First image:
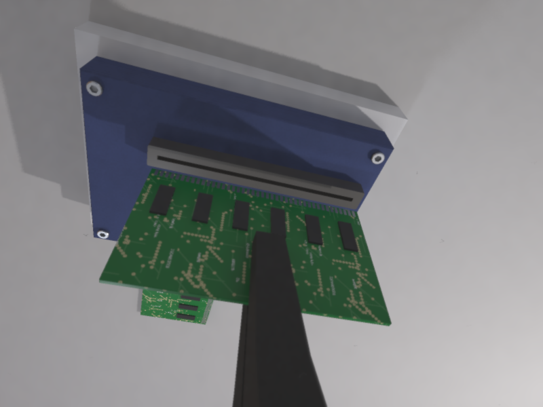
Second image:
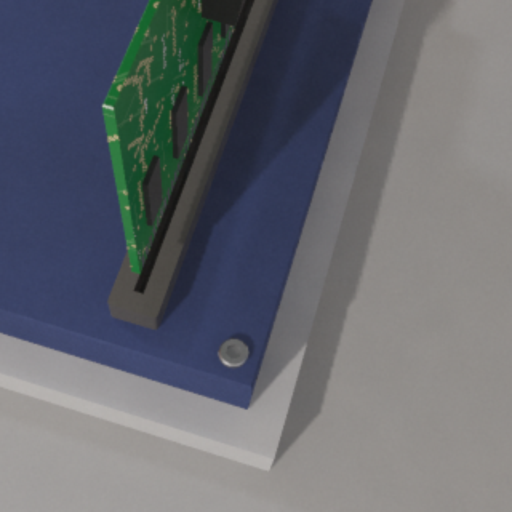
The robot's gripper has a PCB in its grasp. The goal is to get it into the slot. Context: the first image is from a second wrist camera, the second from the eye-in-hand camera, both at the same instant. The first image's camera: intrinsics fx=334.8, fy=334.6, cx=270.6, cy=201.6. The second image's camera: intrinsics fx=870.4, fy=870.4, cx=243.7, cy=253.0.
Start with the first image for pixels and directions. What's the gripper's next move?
It's lined up and straight, so push it straight in.
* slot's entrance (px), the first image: x=260, y=179
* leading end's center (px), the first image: x=259, y=192
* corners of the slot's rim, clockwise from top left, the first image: x=161, y=156, x=350, y=197, x=348, y=201, x=161, y=160
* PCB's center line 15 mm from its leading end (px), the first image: x=258, y=216
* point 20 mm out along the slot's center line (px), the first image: x=259, y=210
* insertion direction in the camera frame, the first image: [-0.01, -0.63, 0.77]
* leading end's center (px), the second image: x=209, y=83
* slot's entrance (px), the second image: x=208, y=108
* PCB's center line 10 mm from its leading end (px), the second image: x=209, y=52
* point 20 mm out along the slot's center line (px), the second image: x=210, y=49
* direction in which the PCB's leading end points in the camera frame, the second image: [-0.05, 0.41, 0.91]
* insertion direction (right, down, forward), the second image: [-0.05, 0.41, 0.91]
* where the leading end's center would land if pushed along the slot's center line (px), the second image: x=208, y=108
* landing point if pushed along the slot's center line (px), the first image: x=259, y=179
